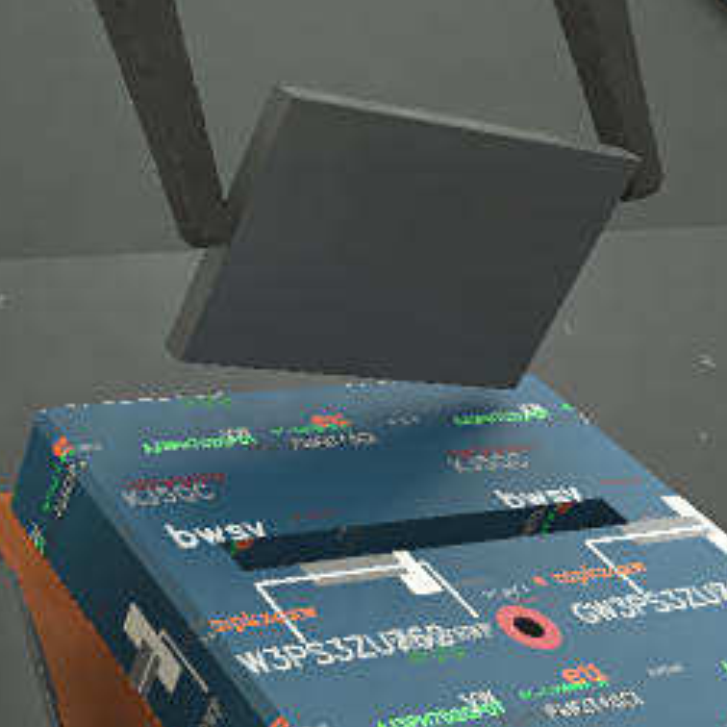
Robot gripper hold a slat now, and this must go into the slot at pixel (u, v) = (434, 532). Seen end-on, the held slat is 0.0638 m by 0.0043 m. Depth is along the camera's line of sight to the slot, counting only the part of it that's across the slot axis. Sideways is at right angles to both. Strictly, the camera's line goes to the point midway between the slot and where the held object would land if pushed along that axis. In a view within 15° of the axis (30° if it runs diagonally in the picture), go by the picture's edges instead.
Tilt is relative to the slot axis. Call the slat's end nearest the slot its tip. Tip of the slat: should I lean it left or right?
Right.
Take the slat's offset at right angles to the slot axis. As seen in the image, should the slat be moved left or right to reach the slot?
Right
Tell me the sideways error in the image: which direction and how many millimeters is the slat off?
Left, 19 mm
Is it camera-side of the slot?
No.
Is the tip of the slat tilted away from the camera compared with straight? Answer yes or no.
no
